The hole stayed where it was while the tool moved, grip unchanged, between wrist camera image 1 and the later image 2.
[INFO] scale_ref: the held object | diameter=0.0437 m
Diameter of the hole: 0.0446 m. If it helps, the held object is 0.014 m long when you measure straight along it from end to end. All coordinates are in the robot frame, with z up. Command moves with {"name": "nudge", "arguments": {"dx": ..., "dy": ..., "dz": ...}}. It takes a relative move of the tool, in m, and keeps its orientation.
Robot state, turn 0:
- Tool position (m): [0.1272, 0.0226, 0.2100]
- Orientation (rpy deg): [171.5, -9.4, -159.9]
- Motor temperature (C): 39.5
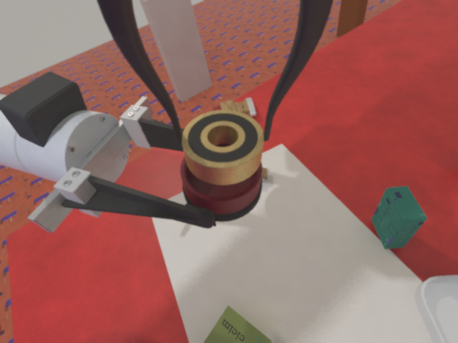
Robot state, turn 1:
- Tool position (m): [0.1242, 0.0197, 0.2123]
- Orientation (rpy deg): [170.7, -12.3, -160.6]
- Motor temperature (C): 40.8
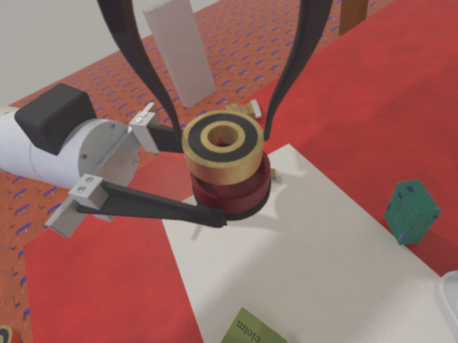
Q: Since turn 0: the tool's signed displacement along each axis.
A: [-0.0030, -0.0029, 0.0023]
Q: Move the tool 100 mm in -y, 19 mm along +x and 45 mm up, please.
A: {"name": "nudge", "arguments": {"dx": 0.0190, "dy": -0.1000, "dz": 0.0450}}
